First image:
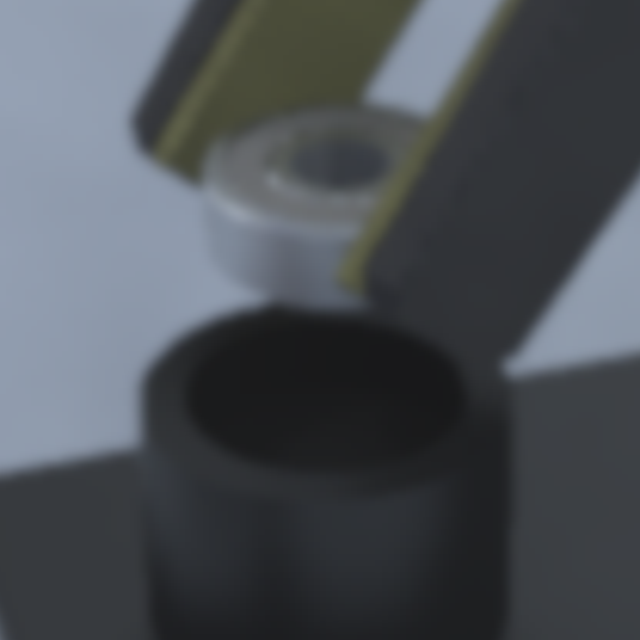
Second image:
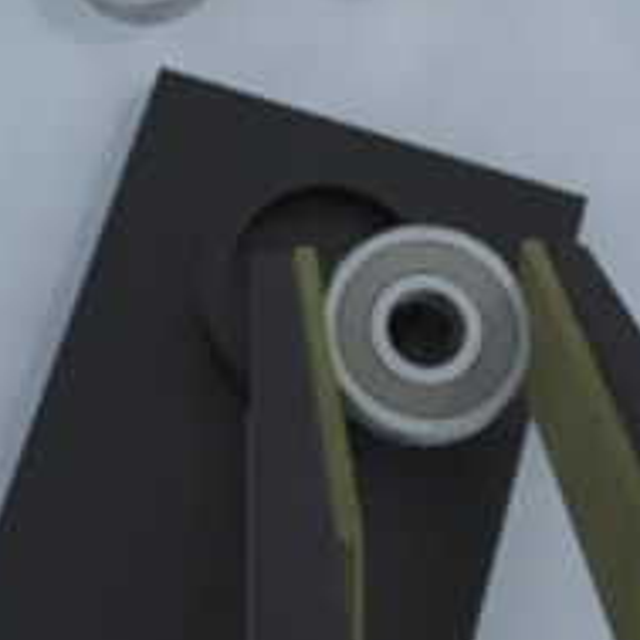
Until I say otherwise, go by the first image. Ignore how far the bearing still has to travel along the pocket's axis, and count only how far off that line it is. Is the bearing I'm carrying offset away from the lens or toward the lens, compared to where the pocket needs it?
It's offset away from the lens.
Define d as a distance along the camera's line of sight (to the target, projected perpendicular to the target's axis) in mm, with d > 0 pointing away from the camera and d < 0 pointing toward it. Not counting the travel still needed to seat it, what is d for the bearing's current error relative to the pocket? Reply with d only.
11
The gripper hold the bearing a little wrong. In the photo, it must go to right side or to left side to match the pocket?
Left side
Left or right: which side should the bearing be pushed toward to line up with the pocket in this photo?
left
